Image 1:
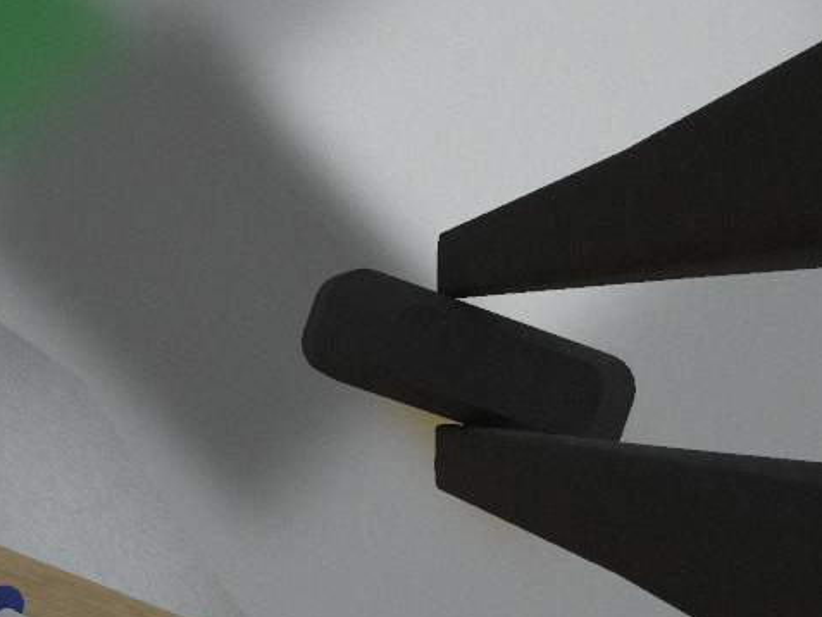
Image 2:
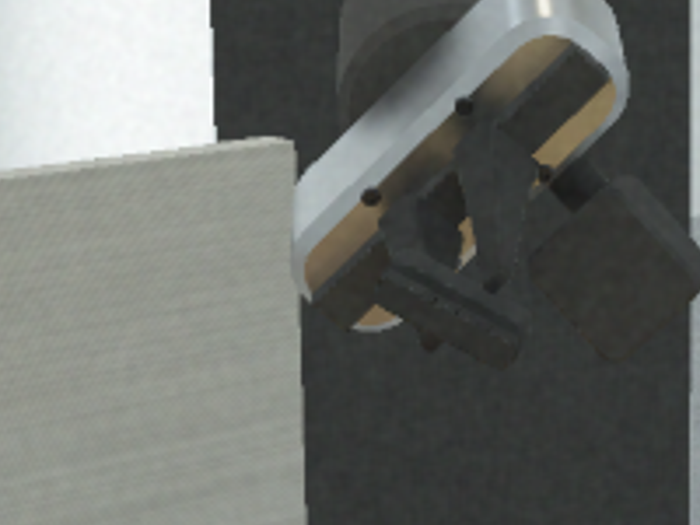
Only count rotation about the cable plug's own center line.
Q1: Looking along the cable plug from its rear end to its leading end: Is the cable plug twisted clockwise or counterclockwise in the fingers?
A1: clockwise
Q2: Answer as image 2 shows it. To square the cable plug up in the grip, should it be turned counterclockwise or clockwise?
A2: clockwise
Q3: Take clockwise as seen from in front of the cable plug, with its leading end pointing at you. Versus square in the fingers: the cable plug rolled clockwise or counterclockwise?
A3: counterclockwise
